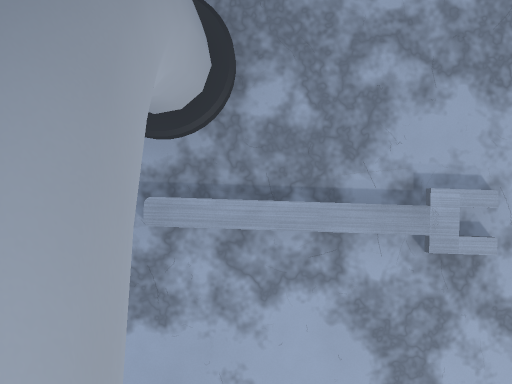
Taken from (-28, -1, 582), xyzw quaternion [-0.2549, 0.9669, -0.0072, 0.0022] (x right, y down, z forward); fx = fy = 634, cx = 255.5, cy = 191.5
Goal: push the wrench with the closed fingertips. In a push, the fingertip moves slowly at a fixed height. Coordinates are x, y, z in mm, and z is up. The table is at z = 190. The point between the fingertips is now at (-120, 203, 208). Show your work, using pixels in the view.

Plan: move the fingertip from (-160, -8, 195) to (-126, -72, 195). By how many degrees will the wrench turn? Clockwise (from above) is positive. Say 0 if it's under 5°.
Center of mass: (336, 217)
Path: (450, 298) to (453, 178)
Looking along the push, its line passes 71 mm right of the center of mass.
Pushing on the right turns it counterclockwise.
Answer: -24
